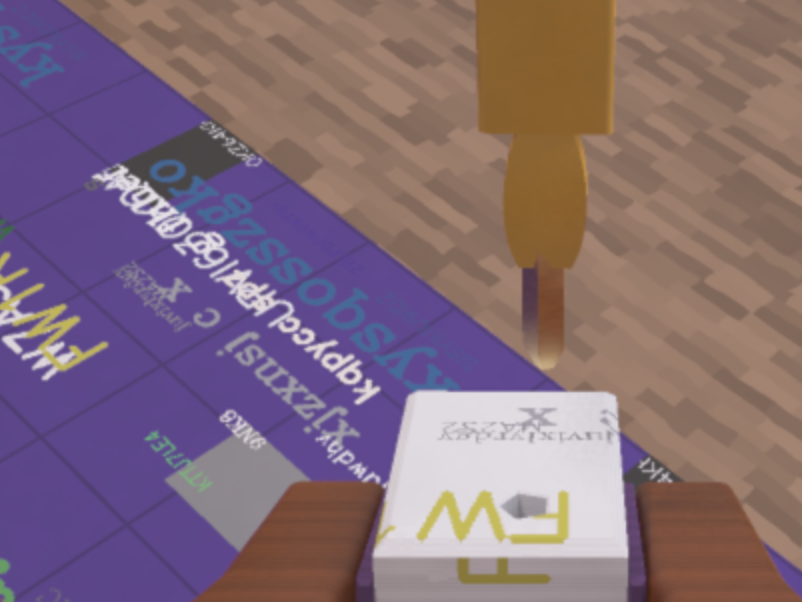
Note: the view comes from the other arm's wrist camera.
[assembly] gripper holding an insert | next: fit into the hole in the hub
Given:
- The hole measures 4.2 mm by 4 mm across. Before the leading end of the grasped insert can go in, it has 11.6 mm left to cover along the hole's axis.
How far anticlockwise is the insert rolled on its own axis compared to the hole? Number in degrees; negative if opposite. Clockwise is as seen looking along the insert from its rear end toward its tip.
-1

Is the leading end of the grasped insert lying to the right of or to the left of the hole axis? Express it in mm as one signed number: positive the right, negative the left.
+1.7

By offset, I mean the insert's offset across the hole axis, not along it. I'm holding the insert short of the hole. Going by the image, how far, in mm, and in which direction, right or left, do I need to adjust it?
1.7 mm, left

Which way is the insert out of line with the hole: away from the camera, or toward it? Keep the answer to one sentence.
It is out of line away from the camera.

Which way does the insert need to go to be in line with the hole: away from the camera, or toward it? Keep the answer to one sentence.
It needs to go toward the camera.

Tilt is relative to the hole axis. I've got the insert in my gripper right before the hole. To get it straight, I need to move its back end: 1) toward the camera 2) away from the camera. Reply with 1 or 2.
2

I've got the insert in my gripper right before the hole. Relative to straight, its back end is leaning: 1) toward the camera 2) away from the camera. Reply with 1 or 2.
1

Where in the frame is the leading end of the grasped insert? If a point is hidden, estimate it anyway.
[545, 364]

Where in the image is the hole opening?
[525, 504]

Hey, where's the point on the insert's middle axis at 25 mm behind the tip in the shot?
[545, 74]

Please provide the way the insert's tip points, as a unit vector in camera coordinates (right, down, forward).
[-0.01, 0.88, 0.48]

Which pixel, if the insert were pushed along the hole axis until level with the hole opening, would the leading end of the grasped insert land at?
[545, 485]

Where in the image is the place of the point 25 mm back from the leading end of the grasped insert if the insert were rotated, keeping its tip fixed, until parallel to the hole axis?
[544, 66]
